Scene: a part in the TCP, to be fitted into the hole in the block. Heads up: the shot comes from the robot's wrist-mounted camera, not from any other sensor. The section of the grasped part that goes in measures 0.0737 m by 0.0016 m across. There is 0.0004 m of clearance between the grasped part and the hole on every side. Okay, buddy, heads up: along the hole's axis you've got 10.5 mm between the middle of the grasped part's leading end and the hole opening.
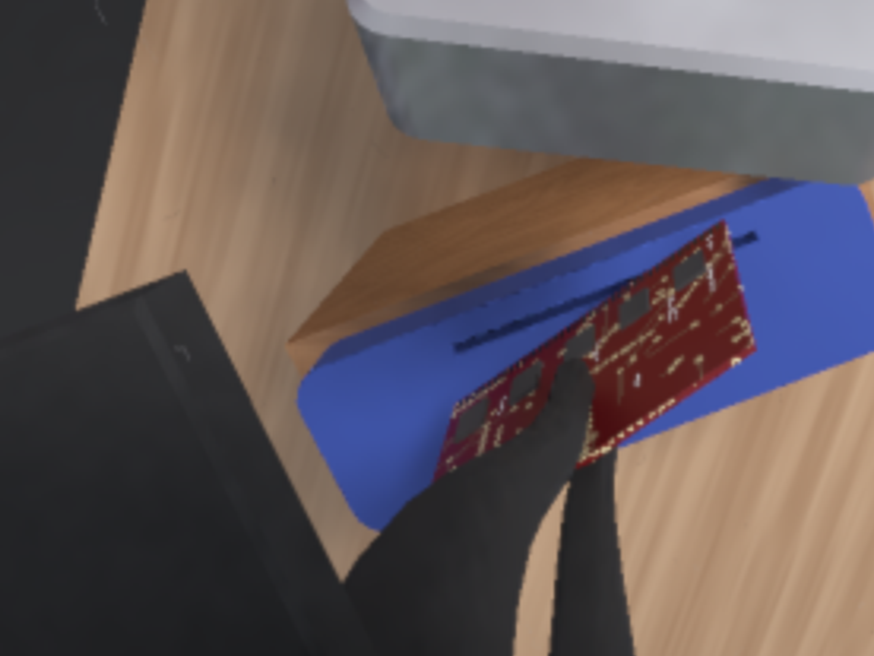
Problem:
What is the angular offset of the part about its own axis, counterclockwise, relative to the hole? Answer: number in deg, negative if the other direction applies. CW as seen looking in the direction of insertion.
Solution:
15
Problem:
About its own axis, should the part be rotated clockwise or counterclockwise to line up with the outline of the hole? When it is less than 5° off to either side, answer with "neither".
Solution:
clockwise
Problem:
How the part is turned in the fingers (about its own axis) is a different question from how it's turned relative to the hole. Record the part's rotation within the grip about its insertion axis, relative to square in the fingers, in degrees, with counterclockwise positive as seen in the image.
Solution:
+15°
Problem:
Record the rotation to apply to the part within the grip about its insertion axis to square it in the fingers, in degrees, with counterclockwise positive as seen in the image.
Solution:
-15°
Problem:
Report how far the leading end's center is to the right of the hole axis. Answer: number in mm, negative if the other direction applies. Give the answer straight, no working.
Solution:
-2.9
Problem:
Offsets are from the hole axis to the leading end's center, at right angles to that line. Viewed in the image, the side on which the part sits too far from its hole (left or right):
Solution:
Left
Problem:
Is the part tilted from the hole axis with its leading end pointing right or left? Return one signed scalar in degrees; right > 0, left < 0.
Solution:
-3
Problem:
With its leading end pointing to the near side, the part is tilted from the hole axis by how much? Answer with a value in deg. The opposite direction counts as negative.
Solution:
5
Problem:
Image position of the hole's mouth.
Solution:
[605, 293]
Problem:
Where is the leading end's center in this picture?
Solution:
[589, 314]
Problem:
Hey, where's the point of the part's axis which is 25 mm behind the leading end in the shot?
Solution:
[584, 372]
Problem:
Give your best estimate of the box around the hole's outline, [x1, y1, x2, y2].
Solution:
[455, 233, 754, 353]
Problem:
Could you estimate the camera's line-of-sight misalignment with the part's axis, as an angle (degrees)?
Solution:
27
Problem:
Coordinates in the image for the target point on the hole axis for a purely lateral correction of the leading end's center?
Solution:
[603, 310]
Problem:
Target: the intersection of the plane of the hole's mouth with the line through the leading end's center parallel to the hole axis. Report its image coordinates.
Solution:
[592, 297]
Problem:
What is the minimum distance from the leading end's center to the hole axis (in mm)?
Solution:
3.2
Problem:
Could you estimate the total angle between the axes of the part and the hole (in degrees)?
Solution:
5
